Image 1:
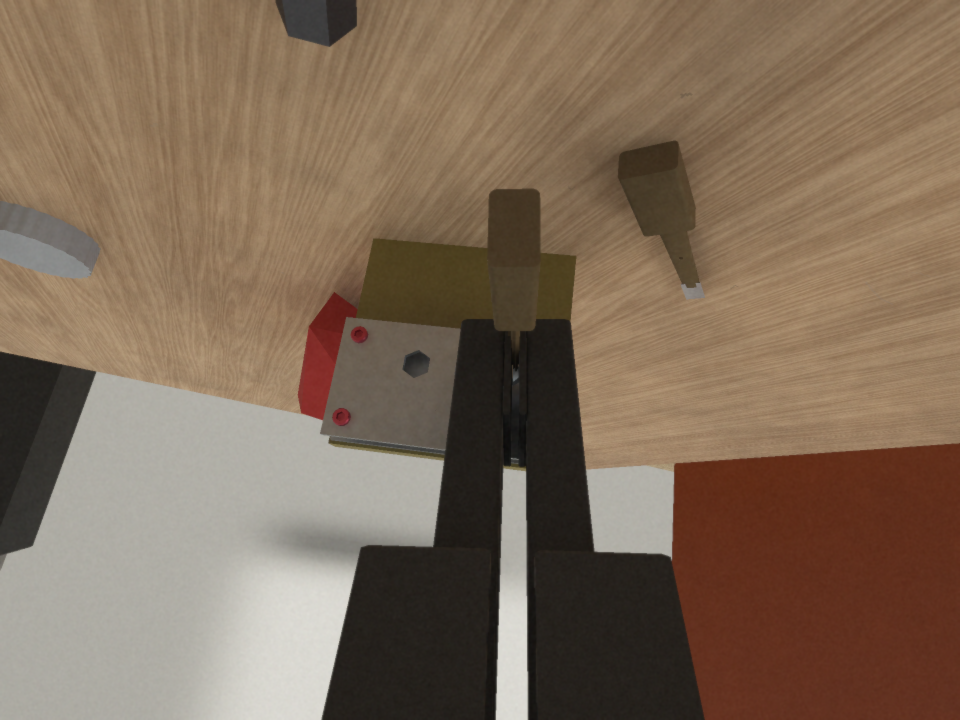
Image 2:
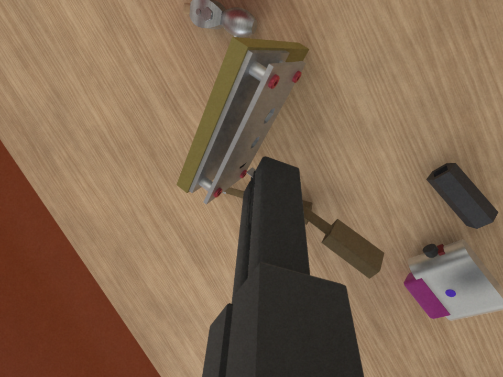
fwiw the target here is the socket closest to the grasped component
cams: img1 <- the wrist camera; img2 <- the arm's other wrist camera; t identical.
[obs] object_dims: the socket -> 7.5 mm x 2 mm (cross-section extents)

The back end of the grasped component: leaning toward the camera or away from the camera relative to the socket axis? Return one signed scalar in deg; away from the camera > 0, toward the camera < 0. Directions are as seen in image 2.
0
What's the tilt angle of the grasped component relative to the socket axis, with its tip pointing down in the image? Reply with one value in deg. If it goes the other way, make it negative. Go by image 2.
0
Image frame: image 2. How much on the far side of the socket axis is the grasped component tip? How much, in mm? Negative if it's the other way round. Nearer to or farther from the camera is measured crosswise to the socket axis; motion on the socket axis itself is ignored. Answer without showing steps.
-0.3
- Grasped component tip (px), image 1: (515, 371)
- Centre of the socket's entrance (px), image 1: (516, 375)
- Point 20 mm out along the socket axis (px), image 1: (516, 352)
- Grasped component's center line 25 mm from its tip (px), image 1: (515, 340)
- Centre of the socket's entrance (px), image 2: (242, 166)
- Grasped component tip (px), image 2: (248, 170)
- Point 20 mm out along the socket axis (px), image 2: (274, 189)
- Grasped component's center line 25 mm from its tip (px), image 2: (288, 200)
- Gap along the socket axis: 4.0 mm
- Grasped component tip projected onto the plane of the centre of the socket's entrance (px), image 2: (242, 165)
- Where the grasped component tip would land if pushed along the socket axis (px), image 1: (515, 375)
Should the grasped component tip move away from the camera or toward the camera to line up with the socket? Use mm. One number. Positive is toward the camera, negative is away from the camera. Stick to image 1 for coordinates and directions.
-0.1
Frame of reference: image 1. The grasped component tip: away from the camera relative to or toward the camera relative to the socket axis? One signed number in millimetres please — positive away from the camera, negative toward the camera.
-0.1
